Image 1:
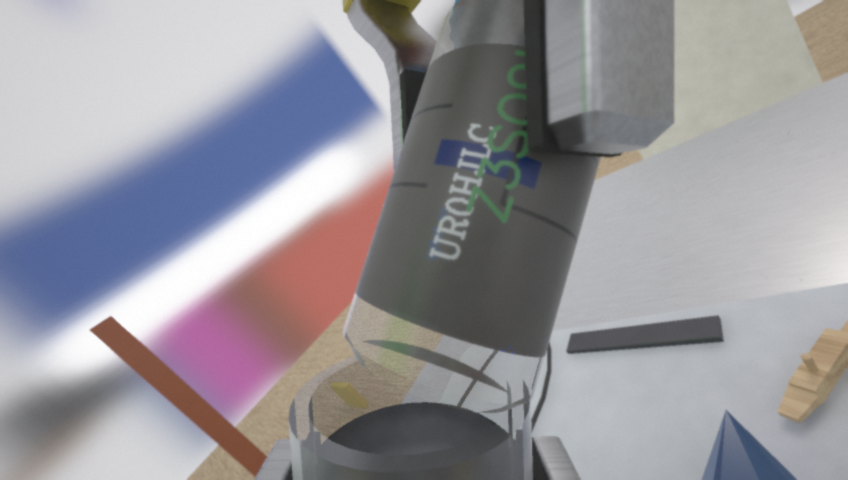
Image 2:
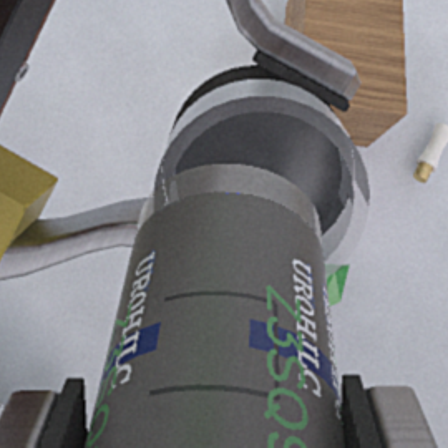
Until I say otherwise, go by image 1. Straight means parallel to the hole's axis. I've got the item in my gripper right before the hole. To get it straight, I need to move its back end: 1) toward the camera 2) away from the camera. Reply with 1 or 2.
1

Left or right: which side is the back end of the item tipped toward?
Right

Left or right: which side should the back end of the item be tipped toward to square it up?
Left

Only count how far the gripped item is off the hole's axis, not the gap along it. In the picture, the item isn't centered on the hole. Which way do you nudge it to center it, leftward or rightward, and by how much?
Leftward, 3.0 mm

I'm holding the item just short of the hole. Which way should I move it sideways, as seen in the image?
Left.

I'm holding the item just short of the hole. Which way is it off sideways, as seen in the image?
Right.

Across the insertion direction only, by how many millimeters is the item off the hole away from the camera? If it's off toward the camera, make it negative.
-3.8 mm

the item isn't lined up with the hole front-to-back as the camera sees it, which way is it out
forward, toward the camera
